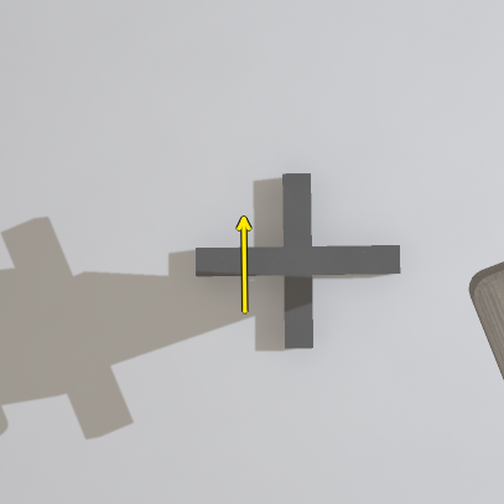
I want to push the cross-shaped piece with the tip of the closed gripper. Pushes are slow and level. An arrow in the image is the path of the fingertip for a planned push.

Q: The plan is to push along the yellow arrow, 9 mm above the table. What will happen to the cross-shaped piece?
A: It slides, and turns clockwise by about 35° (seen from above).
